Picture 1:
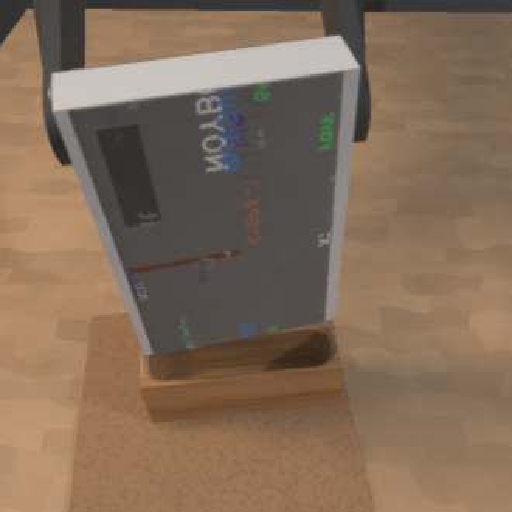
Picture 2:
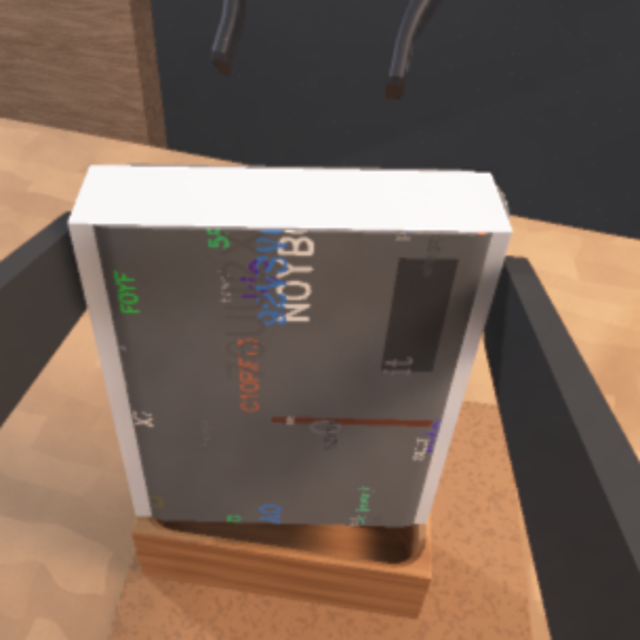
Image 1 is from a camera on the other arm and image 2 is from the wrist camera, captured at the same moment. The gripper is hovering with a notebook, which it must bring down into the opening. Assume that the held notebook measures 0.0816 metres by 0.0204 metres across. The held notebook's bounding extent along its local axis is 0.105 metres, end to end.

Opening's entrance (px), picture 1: [240, 351]
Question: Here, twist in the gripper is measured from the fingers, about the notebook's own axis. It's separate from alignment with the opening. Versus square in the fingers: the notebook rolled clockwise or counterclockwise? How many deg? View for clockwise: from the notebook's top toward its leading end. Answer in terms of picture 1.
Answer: Counterclockwise, 7.2 degrees
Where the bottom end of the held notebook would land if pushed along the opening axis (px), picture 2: [282, 519]
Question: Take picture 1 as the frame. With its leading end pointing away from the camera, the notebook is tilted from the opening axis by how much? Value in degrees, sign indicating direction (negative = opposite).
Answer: 1.5
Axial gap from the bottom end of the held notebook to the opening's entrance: 17.8 mm
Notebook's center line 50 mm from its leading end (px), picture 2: [286, 378]
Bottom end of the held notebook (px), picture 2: [282, 489]
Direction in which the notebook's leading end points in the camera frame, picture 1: [0.01, 0.56, 0.83]
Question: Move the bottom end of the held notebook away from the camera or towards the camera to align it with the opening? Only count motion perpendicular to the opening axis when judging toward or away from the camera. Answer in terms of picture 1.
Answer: Towards
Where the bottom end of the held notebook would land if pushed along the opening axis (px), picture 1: [240, 346]
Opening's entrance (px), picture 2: [284, 509]
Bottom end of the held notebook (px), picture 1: [236, 320]
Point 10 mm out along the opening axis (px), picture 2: [284, 493]
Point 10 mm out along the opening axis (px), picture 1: [238, 337]
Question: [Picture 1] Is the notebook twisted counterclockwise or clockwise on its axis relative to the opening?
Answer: Counterclockwise
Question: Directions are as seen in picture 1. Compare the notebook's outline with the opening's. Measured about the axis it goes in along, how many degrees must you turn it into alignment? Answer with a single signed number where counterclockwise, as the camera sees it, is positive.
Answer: -7.2 degrees
